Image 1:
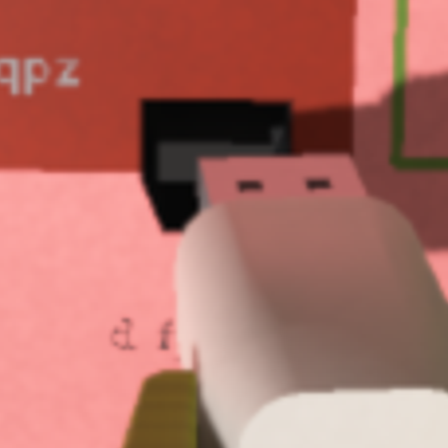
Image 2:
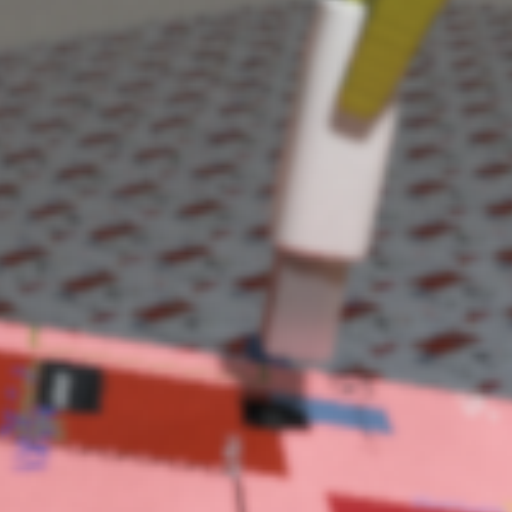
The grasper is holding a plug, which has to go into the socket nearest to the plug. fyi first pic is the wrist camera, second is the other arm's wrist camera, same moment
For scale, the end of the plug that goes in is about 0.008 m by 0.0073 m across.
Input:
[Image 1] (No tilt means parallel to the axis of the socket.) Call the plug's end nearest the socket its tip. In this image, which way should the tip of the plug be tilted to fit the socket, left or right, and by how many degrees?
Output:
Right, 4 degrees

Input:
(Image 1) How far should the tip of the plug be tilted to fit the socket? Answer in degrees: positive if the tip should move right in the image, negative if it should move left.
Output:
+4°

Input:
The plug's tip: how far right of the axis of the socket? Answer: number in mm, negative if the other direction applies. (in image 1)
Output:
3.0

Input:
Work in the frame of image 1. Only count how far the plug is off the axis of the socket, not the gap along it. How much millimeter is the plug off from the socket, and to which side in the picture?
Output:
3.0 mm to the right

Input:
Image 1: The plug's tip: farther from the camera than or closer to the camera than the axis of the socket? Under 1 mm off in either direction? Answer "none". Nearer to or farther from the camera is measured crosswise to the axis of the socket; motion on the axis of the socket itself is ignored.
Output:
Farther

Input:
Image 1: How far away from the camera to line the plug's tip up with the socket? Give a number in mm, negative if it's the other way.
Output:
-1.2
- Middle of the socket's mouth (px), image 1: [215, 167]
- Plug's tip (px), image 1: [273, 221]
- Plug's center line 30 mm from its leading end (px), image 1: [339, 420]
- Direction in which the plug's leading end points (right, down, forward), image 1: [-0.10, -0.32, 0.94]
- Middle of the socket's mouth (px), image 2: [275, 416]
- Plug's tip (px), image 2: [294, 349]
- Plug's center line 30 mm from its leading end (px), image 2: [348, 80]
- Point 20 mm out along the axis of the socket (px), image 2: [312, 243]
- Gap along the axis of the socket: 6.9 mm
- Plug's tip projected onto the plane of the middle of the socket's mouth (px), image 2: [282, 407]
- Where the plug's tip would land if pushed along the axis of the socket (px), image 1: [270, 185]

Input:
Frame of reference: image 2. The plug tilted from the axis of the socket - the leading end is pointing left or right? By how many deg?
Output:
Right, 1 deg
